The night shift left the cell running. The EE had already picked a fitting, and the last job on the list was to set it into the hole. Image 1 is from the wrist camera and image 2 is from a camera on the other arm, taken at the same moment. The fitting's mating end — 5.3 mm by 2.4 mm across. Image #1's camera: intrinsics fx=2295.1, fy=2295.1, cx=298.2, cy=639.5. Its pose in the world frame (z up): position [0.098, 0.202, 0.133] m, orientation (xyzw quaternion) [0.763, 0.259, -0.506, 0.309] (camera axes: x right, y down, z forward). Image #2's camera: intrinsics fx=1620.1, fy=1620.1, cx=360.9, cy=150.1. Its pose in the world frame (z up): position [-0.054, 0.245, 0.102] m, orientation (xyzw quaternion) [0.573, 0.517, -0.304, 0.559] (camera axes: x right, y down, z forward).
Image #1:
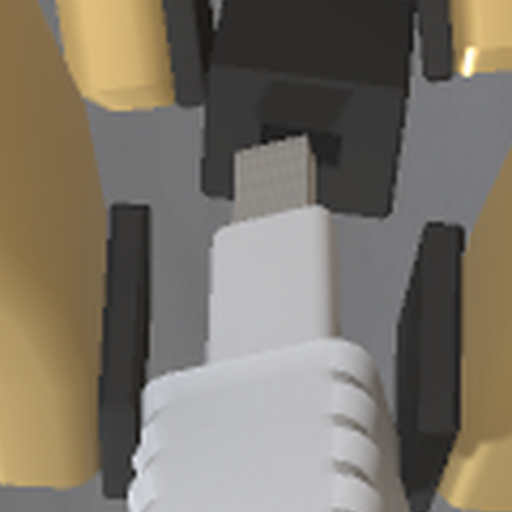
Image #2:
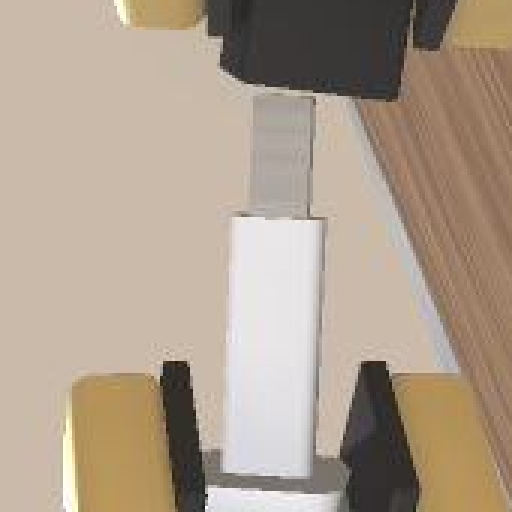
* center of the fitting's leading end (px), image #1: [275, 157]
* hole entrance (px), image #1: [301, 147]
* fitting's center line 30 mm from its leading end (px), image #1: [273, 407]
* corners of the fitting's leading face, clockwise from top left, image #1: [235, 151], [307, 134], [315, 162], [244, 179]
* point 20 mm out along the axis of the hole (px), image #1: [275, 324]
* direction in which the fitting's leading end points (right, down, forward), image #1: [0.00, -0.67, 0.74]
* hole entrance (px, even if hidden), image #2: [305, 85]
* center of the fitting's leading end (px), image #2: [284, 96]
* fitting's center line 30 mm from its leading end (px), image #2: [269, 428]
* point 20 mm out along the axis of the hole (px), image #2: [273, 303]
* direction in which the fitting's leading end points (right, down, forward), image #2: [0.05, -1.00, -0.06]
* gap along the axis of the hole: 1.2 mm
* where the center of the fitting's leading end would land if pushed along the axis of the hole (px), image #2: [286, 83]
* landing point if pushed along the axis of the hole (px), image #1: [277, 147]
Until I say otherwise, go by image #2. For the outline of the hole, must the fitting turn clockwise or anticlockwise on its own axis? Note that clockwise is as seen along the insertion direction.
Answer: clockwise
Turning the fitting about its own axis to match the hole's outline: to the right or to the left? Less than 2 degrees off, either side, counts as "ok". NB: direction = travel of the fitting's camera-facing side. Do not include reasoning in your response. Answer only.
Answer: right
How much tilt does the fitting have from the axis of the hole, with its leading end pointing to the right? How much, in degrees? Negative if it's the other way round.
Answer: -6
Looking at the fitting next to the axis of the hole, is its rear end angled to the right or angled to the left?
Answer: right
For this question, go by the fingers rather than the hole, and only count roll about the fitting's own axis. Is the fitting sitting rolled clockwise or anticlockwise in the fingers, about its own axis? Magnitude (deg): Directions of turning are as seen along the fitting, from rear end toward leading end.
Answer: anticlockwise, 19 degrees
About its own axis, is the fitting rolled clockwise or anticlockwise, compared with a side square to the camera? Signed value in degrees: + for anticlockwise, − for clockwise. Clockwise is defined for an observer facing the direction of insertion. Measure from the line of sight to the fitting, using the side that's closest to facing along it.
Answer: 8
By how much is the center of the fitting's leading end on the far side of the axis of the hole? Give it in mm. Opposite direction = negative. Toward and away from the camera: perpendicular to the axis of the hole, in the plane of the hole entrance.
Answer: -0.1
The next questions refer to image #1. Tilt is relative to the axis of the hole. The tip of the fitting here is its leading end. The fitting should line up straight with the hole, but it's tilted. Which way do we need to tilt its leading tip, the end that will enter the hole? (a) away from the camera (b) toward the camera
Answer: b
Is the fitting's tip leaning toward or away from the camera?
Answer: It's leaning away from the camera.
